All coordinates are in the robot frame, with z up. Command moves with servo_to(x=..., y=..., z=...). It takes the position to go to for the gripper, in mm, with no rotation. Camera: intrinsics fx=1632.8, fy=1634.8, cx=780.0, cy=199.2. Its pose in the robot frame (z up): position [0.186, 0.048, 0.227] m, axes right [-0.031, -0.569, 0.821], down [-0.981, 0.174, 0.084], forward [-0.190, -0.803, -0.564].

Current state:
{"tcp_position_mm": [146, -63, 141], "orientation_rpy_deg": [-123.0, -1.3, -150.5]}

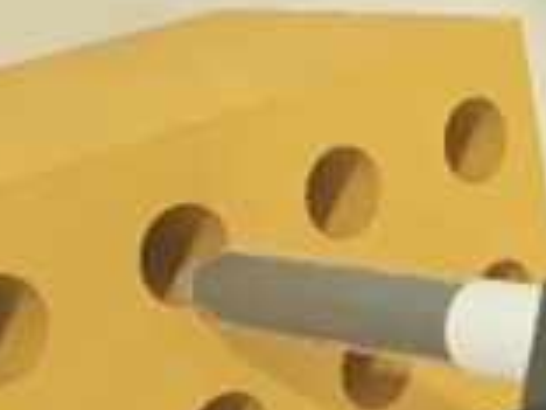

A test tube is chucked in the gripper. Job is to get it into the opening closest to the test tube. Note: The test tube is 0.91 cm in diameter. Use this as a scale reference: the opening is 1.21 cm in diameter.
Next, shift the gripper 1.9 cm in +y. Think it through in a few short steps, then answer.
Now at [146, -63, 141]
Move by [0, 19, 0]
x: 146 + 0 = 146
y: -63 + 19 = -44
z: 141 + 0 = 141
Answer: servo_to(x=146, y=-44, z=141)
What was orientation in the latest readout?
[-123.0, -1.3, -150.5]
